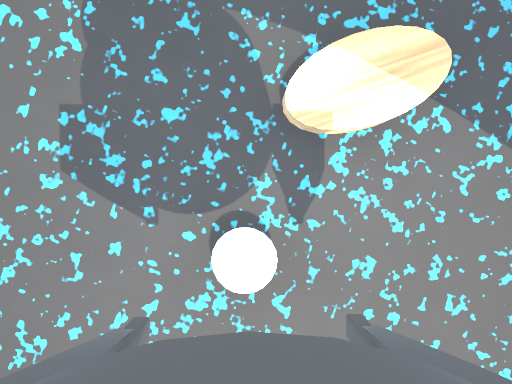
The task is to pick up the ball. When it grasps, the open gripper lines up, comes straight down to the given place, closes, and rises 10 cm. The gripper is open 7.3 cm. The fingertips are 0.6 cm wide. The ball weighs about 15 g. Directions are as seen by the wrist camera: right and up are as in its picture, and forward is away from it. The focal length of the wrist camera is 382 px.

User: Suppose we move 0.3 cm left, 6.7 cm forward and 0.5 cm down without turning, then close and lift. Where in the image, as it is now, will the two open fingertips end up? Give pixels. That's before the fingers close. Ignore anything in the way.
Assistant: (177, 292) and (310, 291)

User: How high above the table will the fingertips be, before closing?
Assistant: 2.1 cm

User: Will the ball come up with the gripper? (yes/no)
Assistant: no

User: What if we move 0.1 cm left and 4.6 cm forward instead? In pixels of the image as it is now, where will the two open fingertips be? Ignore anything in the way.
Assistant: (174, 294) and (322, 292)

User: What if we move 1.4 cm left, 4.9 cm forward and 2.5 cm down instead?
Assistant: (149, 343) and (295, 341)

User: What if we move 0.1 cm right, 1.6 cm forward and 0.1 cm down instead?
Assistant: (162, 316) and (338, 314)
